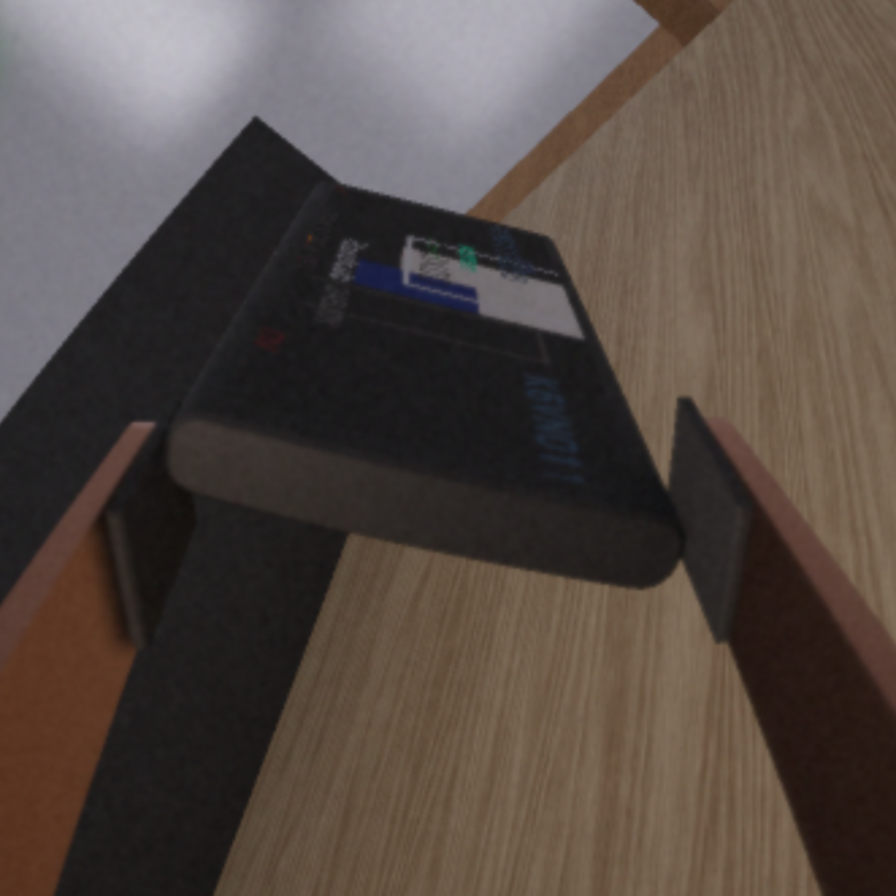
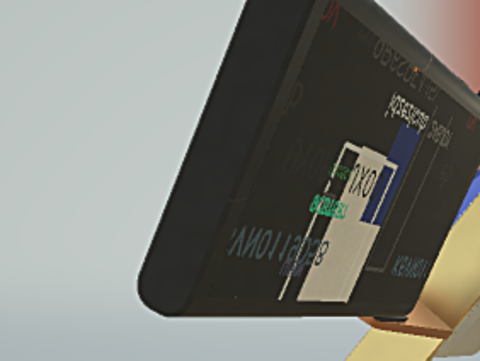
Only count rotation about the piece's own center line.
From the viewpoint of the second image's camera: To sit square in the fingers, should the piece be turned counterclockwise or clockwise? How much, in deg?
15° clockwise
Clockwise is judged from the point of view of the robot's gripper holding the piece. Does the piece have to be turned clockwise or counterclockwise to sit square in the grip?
Counterclockwise
